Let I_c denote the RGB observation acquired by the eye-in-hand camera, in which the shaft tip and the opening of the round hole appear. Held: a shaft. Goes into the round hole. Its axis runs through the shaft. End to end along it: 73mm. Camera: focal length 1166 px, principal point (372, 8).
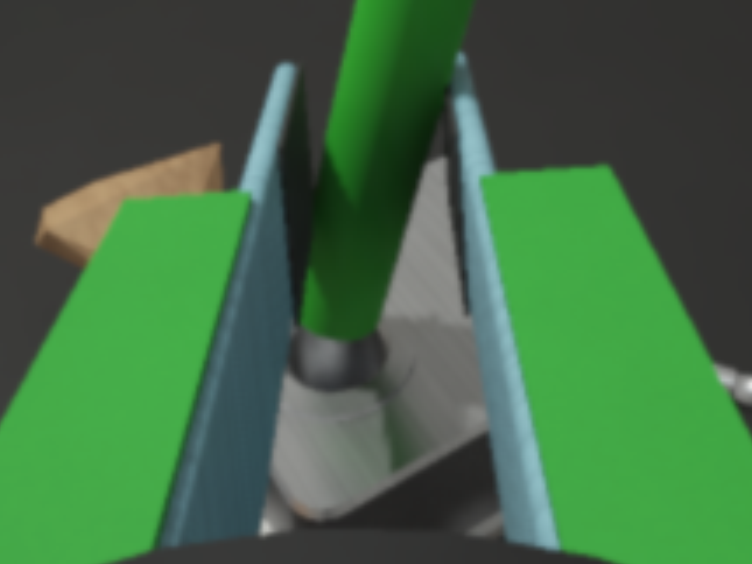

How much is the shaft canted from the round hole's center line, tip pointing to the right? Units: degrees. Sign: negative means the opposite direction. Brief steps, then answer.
Tip at (336, 303)
50 mm back along its center line: (402, 50)
If it were straight, that would be at (303, 47)
The difference has a component of 97.9 px to the right
At about 7.51 px/mm, that's 97.9 / 7.51 = 13.0 mm
Its rear end leans asin(13.0 / 50) = 15° that way, so its tip points to the left
Answer: -15
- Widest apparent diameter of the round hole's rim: 99 px
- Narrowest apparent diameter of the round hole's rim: 79 px
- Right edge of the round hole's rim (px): (384, 339)
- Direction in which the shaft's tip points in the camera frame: [-0.19, 0.81, 0.55]
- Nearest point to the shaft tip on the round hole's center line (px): (329, 303)
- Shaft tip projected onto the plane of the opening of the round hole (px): (342, 346)
